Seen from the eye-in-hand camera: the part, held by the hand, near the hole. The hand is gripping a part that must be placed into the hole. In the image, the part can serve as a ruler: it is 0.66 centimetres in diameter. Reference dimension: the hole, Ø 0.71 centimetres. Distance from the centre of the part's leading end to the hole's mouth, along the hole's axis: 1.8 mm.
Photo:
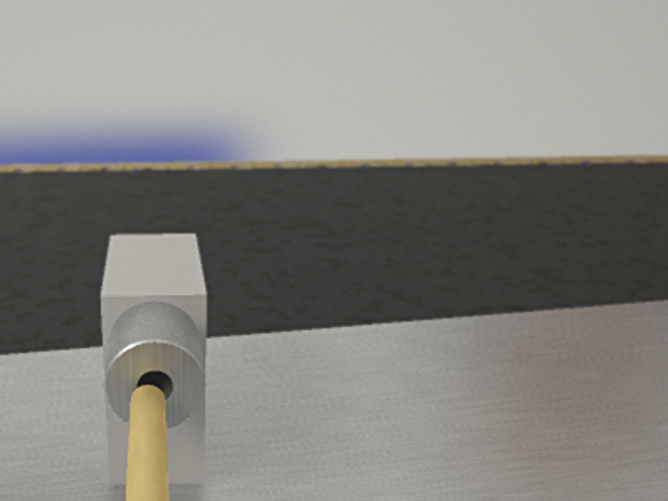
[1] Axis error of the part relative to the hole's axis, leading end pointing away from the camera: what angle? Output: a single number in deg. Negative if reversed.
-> 0
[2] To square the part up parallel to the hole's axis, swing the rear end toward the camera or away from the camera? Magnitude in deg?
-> 0°
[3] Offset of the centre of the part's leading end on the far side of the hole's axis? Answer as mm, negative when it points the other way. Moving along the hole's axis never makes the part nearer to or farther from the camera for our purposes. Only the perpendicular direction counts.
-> 2
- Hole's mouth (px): (154, 386)
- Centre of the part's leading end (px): (147, 399)
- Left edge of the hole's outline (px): (136, 386)
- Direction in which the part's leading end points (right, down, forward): [0.00, -0.40, 0.92]
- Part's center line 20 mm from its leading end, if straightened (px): (147, 457)
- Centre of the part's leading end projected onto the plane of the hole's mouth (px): (148, 395)
